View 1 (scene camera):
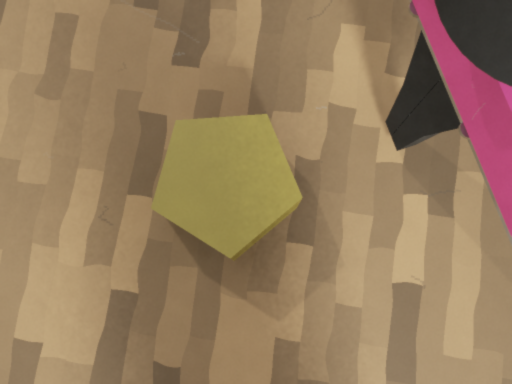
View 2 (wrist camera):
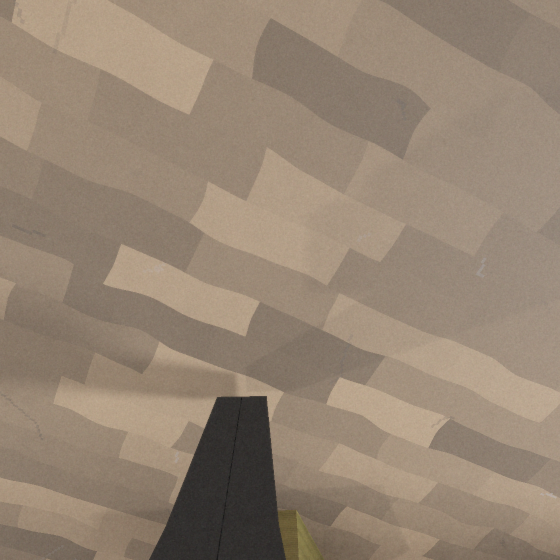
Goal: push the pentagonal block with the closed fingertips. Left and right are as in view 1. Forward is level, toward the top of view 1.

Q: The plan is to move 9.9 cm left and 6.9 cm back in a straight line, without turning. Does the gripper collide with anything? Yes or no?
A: Yes
